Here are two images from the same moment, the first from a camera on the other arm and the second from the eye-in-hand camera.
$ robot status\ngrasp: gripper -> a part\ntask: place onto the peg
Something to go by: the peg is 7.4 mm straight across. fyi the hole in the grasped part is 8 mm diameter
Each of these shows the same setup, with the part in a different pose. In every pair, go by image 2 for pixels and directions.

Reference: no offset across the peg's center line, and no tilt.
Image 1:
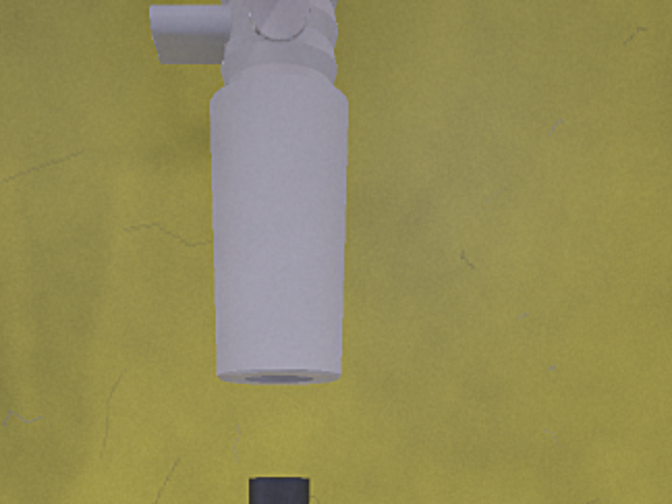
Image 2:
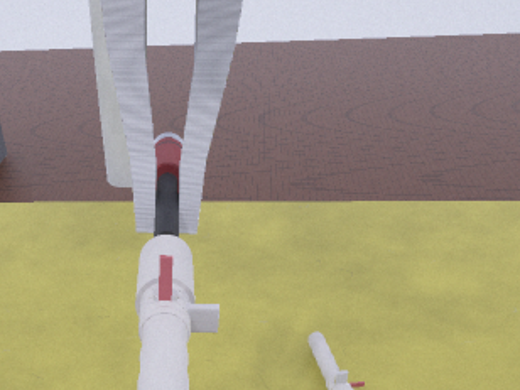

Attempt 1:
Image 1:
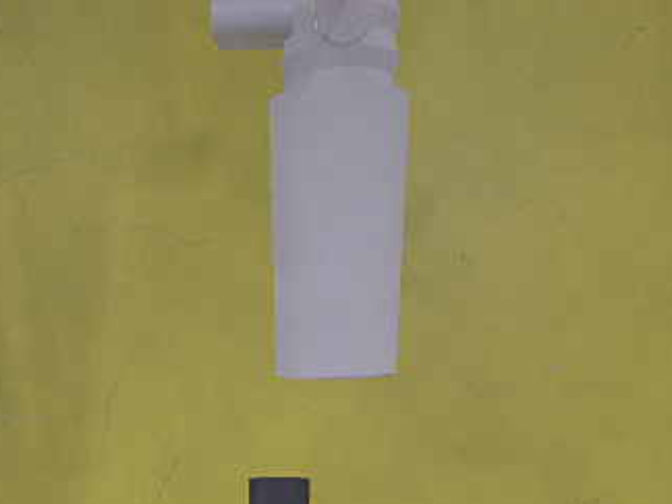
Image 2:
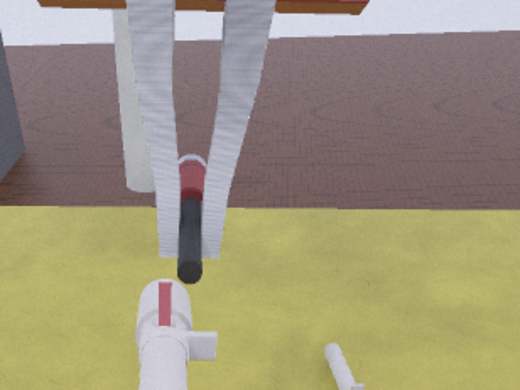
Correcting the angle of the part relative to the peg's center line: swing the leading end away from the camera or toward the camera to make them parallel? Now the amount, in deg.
10° toward
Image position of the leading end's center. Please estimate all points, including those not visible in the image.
[164, 303]
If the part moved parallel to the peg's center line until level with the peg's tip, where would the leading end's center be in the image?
[166, 284]

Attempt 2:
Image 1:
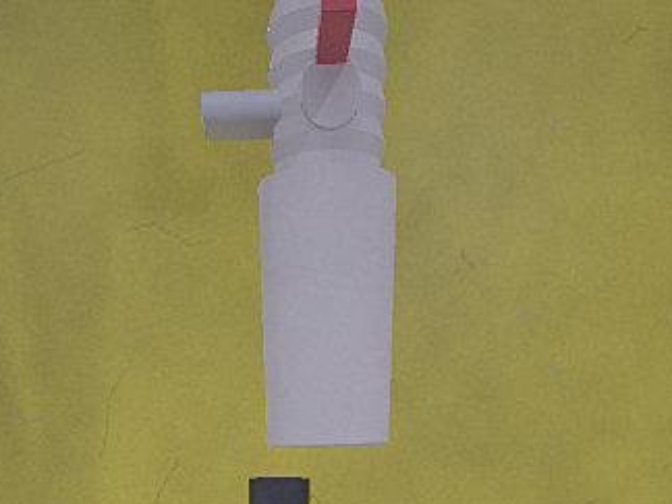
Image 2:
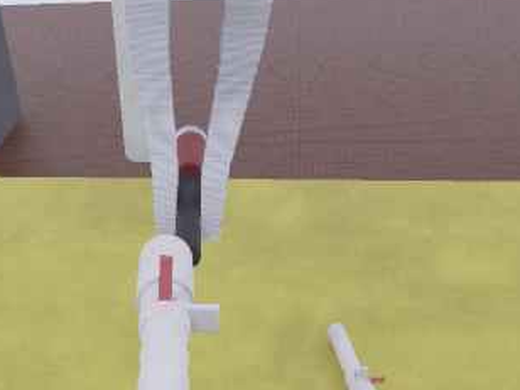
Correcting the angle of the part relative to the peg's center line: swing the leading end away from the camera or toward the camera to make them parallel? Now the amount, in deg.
3° toward
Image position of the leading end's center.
[166, 260]
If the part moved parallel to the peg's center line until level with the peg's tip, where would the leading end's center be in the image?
[166, 254]

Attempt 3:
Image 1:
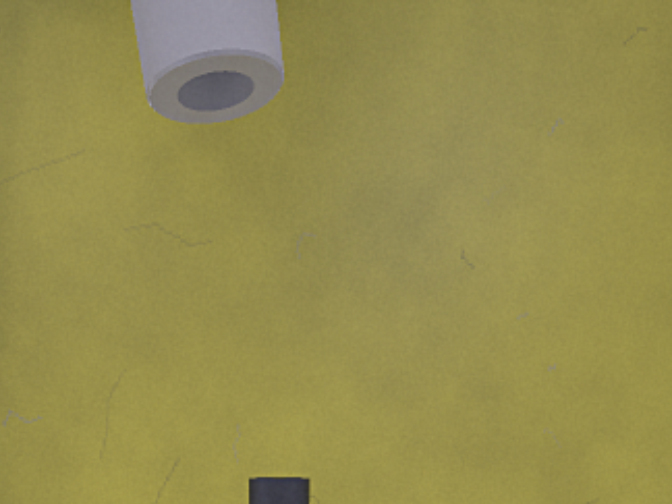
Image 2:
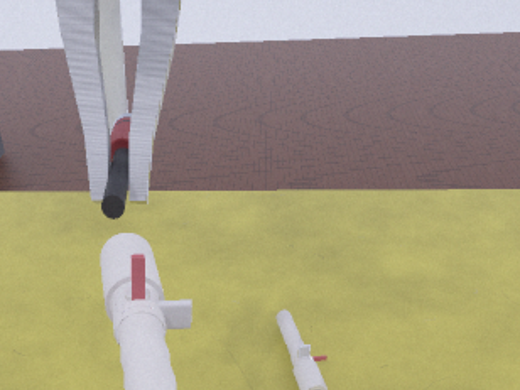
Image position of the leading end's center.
[126, 258]
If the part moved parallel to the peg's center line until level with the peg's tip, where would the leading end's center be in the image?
[133, 208]
